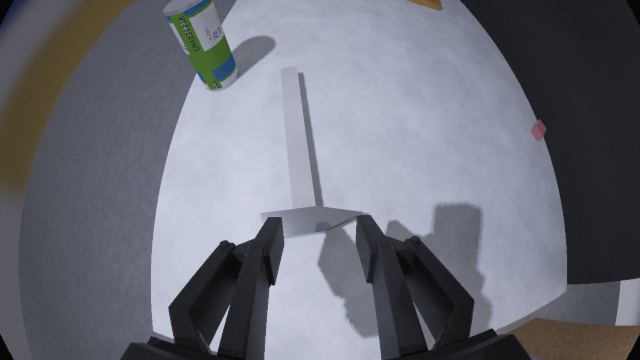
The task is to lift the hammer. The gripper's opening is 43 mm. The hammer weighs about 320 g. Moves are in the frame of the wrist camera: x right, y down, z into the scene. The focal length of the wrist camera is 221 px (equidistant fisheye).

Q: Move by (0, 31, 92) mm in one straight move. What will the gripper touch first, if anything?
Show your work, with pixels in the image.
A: Path of the gripper's tip: (319, 230) to (319, 239)
Height above the table: 79 mm to -18 mm
After 58 mm, a finger hits the hammer at (284, 236).
Answer: The hammer

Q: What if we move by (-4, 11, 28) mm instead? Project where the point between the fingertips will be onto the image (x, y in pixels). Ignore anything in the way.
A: (314, 237)

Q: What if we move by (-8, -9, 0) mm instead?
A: (305, 215)
